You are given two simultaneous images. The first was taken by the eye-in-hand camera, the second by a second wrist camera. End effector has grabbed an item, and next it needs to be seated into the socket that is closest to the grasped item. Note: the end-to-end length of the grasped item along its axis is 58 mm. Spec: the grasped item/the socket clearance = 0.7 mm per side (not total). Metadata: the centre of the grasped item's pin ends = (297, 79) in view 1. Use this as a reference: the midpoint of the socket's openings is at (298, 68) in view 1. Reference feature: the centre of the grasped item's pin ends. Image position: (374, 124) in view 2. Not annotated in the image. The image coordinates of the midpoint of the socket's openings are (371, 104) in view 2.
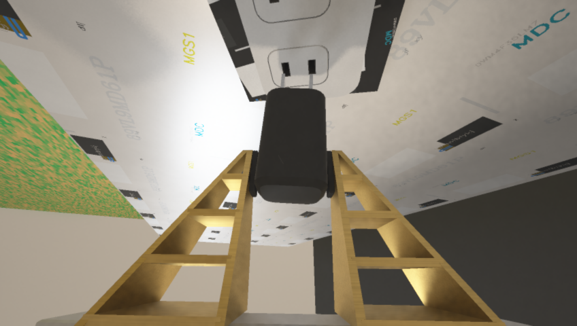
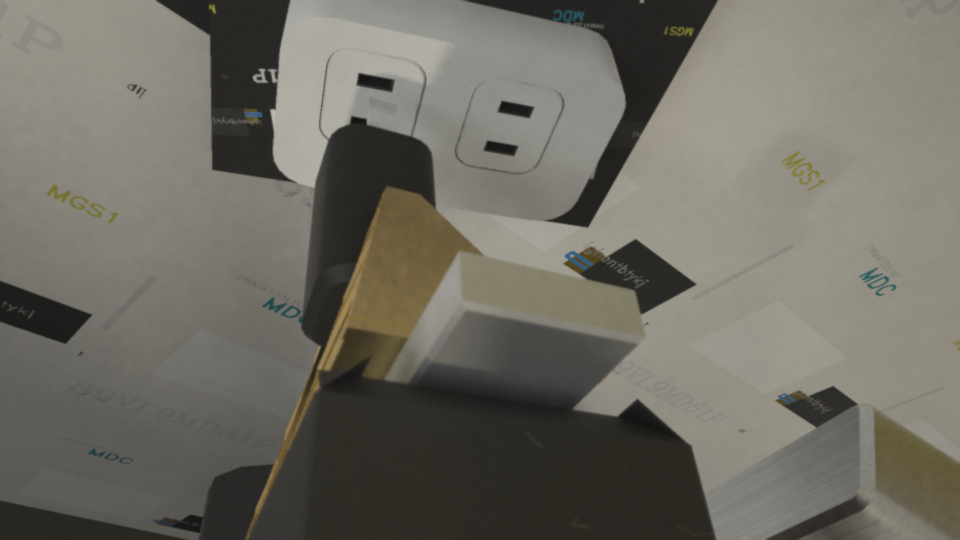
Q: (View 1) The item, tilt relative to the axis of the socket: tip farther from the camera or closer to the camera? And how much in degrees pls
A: farther, 1 deg

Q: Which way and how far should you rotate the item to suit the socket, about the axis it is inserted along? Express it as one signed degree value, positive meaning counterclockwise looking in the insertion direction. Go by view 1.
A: +7°

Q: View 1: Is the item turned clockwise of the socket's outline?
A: Yes.

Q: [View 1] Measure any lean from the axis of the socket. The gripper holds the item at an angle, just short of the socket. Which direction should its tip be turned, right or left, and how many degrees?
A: Left, 3 degrees

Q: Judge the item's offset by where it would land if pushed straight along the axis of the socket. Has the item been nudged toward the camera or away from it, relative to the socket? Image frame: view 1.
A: Toward it

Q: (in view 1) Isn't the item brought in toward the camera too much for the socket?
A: Yes

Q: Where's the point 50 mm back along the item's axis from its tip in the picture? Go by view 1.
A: (291, 175)

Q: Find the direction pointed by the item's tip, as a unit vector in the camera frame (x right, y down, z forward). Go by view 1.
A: [0.06, -0.88, 0.47]

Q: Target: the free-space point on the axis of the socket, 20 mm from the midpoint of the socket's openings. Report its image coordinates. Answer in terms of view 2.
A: (367, 160)

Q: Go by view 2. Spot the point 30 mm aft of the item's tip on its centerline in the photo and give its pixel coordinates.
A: (372, 214)

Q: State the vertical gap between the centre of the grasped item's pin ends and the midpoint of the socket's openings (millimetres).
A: 8.1 mm

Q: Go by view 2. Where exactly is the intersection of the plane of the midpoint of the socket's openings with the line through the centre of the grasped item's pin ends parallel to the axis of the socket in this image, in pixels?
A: (375, 102)

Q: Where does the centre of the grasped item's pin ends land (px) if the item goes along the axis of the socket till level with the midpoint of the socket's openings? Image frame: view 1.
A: (297, 67)
